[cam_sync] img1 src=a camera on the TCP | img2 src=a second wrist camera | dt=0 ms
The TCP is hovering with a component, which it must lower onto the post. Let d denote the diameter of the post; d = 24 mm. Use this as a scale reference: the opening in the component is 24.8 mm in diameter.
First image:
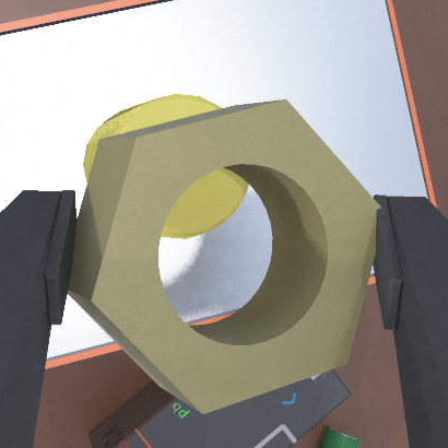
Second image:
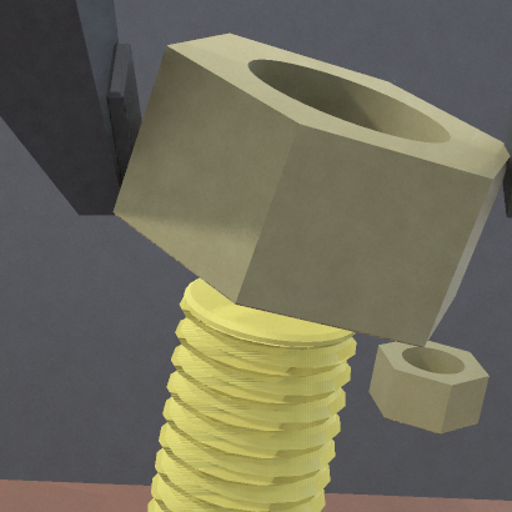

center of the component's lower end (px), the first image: (197, 244)
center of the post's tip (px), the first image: (182, 166)
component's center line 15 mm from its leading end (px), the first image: (231, 251)
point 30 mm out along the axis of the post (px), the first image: (216, 168)
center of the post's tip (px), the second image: (273, 301)
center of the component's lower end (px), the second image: (291, 258)
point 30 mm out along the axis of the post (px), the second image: (313, 76)
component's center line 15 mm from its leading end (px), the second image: (334, 143)
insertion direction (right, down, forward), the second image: [-0.18, 0.94, 0.30]
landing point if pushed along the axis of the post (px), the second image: (277, 336)
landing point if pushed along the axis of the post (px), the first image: (187, 239)
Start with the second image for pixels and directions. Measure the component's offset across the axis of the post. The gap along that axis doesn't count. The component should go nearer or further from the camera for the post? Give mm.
Further, 11.8 mm.
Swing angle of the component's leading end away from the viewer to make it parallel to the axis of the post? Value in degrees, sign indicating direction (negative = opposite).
0
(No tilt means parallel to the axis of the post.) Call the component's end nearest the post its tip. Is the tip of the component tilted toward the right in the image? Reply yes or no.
no
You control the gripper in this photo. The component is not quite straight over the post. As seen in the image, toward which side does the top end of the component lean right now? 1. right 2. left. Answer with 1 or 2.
1
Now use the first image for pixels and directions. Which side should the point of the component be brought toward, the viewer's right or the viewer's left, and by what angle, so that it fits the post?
The viewer's right, 9°
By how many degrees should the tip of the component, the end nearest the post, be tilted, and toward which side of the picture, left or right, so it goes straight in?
9° to the right
